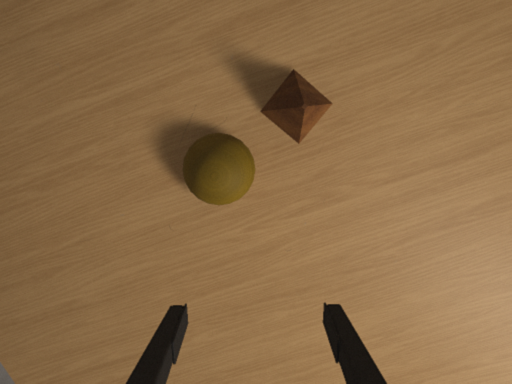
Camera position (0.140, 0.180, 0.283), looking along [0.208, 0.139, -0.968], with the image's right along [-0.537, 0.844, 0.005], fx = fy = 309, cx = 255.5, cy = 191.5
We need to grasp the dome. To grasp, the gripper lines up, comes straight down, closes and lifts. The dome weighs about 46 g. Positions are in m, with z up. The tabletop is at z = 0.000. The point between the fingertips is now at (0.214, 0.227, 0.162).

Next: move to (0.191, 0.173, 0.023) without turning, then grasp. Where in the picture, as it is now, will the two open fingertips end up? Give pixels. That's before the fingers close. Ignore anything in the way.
(179, 159) and (251, 159)

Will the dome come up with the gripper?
No.

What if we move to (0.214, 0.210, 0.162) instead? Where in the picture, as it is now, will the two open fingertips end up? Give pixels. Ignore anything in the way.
(153, 295) and (291, 294)

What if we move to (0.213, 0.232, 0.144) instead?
(204, 293) and (323, 292)

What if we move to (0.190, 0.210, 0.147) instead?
(186, 239) and (315, 238)

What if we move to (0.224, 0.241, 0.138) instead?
(209, 311) and (322, 310)
